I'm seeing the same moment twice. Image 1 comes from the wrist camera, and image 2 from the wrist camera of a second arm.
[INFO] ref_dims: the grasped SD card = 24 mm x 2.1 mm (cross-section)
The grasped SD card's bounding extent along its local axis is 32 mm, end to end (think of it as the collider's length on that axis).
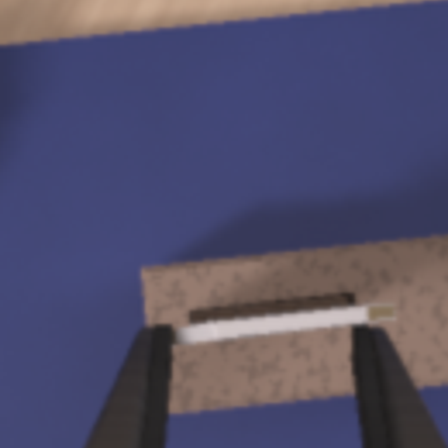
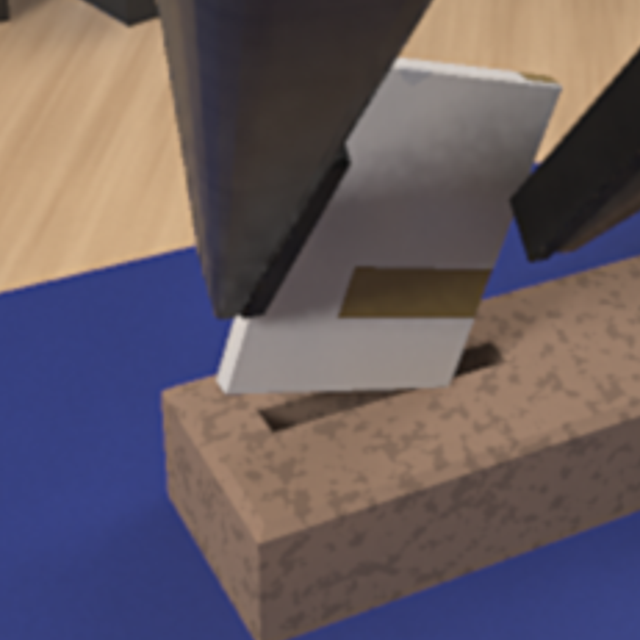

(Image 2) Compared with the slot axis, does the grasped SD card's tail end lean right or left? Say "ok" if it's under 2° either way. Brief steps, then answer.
Bottom at (337, 385)
30 mm back along its center line: (438, 89)
If it were straight, that would be at (343, 94)
The difference has a component of 95.6 px right
At about 12.21 px/mm, that's 95.6 / 12.21 = 7.8 mm
Its tail end leans asin(7.8 / 30) = 15° that way, so its bottom points left
=> Right
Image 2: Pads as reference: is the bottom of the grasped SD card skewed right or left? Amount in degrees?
17° left
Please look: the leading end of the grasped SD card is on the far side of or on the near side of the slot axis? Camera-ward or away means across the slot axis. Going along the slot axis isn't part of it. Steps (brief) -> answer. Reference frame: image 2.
Bottom at (337, 385), slot at (386, 383)
Gap along the axis ≈ 3.7 mm
Pushed straight in, it lands at (336, 415)
Its miss has a component of 33.9 px to the near side
Scale that way ≈ 6.65 px/mm
Offset = 33.9 / 6.65 = 5.1 mm
=> Near side
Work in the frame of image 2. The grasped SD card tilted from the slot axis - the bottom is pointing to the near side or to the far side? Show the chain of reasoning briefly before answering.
If it were straight, the grasped SD card would be seen about 51° from end-on
It's seen about 60° from end-on
Its tail end leans 60 - 51 = 9° to the far side, so its bottom points to the near side
=> Near side
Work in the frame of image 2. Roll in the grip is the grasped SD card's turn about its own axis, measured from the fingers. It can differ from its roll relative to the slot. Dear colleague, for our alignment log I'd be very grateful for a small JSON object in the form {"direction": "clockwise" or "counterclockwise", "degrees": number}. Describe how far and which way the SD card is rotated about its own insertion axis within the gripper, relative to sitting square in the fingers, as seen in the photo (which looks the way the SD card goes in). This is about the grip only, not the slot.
{"direction": "counterclockwise", "degrees": 7}
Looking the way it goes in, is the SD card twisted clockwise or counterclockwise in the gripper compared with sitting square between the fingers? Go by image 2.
It's twisted counterclockwise in the gripper.
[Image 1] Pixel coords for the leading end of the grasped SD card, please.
(232, 332)
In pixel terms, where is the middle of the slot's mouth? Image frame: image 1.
(272, 312)
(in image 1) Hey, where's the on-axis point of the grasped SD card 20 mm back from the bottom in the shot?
(275, 325)
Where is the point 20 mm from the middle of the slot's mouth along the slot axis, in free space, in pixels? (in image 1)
(277, 308)
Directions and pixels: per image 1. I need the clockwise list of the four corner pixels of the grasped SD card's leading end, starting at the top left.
(153, 333), (306, 317), (307, 330), (154, 347)
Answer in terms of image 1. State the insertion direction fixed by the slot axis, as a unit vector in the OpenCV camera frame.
[0.00, 0.09, 1.00]
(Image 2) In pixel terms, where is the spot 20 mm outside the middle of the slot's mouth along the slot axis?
(394, 207)
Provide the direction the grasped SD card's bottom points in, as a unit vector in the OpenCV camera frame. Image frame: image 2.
[-0.31, 0.83, 0.46]
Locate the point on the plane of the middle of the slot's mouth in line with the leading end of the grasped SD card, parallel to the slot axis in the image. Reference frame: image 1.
(232, 332)
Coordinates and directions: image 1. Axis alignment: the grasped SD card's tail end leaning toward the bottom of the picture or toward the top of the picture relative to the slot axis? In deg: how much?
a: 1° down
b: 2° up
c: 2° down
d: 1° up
b
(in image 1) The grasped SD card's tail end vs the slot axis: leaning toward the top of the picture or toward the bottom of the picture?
Up
